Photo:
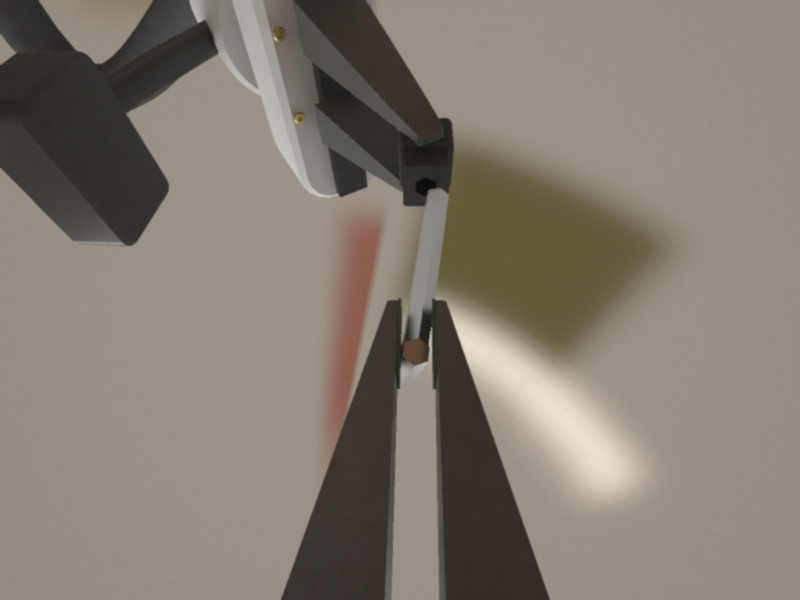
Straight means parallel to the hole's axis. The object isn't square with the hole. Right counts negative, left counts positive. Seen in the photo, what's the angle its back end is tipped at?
8°
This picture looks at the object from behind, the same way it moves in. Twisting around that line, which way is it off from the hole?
Clockwise.
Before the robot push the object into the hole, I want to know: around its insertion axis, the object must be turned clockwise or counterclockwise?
Counterclockwise
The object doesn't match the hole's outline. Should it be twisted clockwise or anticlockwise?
anticlockwise
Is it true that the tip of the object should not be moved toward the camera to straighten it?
Yes
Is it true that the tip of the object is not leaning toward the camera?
No
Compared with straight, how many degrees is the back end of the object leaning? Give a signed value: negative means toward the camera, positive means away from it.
+7°
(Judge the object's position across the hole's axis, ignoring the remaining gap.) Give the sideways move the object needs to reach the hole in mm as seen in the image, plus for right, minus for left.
-3.5 mm
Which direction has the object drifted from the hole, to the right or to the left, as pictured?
It has drifted to the right.
